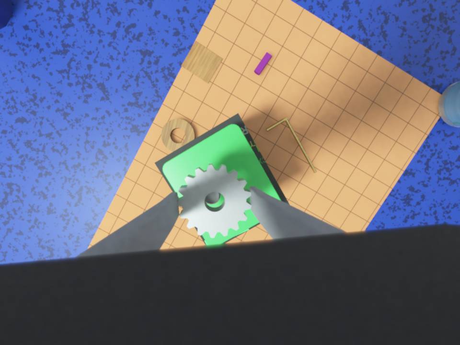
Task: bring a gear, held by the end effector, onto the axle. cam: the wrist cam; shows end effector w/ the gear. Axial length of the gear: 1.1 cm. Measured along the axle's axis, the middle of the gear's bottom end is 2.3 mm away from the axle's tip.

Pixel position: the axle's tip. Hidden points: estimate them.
(210, 195)
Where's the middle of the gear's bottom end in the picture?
(214, 198)
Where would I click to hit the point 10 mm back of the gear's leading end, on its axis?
(214, 201)
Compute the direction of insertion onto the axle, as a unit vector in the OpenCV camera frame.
[0.00, -0.11, 0.99]
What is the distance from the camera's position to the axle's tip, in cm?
15.8 cm
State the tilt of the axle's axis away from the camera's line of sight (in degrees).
14
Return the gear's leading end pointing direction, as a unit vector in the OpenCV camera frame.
[-0.09, -0.11, 0.99]
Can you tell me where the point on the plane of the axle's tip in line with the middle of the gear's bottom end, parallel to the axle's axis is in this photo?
(214, 197)
